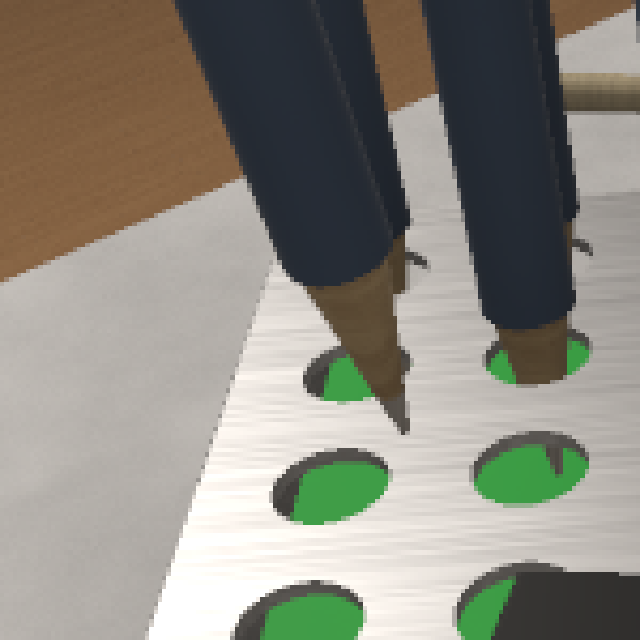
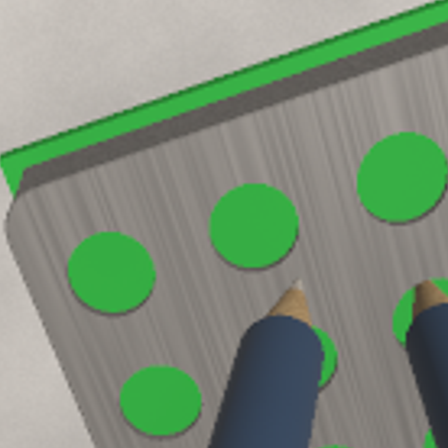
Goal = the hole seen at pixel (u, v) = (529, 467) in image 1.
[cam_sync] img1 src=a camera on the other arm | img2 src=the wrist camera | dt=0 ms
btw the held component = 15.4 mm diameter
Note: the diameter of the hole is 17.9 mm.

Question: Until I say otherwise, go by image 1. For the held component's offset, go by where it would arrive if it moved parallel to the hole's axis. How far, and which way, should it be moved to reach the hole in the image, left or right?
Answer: 17 mm right
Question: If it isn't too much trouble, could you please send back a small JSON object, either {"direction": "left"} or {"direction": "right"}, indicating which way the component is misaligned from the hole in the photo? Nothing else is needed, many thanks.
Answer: {"direction": "left"}
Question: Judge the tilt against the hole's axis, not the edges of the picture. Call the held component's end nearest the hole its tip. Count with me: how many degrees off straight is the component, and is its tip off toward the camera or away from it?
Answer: 7 degrees, away from the camera.
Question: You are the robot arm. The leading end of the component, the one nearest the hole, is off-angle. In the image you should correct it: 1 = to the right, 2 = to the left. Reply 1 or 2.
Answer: 2
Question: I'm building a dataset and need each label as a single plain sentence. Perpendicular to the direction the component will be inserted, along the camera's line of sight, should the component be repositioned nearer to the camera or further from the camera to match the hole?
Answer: It should be repositioned nearer to the camera.
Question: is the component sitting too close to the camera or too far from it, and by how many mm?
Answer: too far from the camera, 9 mm
